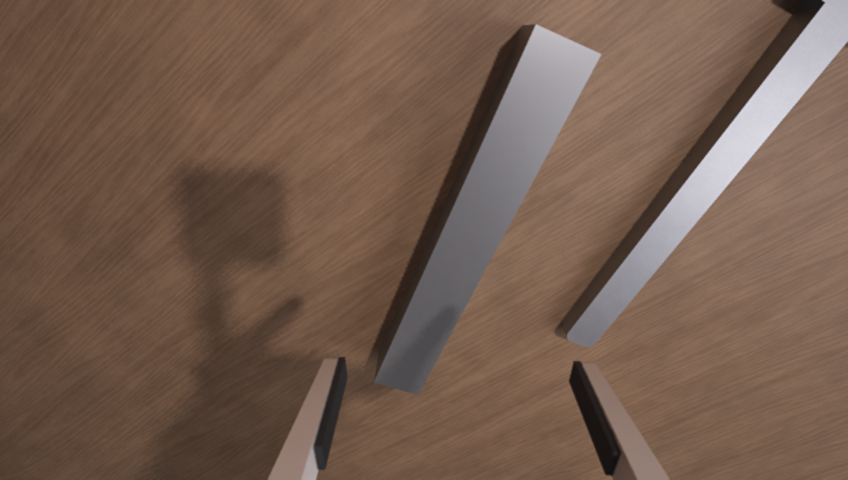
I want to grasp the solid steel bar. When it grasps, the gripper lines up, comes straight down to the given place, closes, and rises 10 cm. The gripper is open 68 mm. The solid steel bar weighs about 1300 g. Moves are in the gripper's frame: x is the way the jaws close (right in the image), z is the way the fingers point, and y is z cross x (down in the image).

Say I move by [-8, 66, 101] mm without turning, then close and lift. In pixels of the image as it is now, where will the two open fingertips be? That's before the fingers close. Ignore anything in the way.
[374, 323] and [487, 325]

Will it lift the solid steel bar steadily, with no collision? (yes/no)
no
